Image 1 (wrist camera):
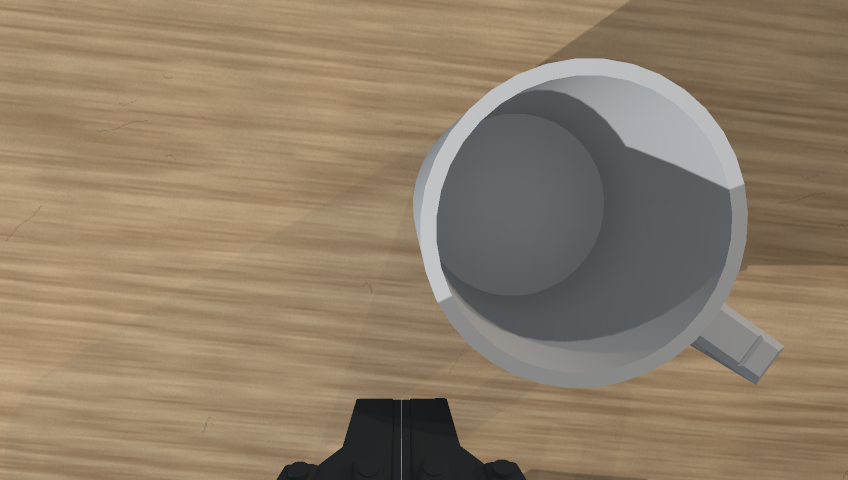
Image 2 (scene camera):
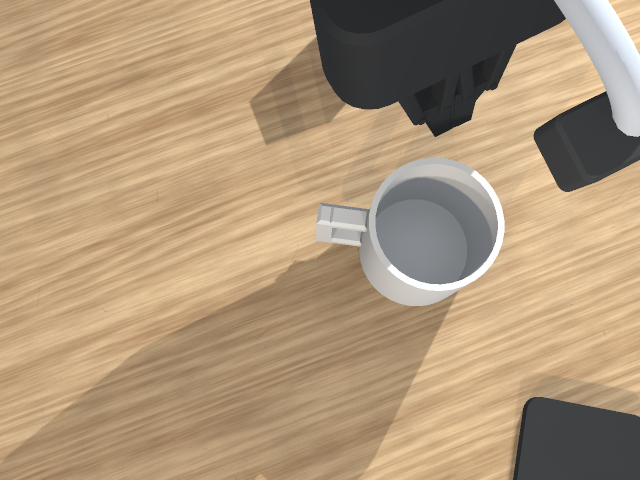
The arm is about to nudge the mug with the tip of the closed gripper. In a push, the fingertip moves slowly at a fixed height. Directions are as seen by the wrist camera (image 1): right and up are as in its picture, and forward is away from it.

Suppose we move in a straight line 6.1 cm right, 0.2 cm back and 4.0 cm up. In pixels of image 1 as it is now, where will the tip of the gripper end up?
(631, 279)

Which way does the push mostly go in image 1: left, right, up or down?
right

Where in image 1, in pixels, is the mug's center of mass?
(551, 224)

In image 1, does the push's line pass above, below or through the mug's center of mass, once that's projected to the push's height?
Below it

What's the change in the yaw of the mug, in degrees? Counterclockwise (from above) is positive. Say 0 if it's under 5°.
41
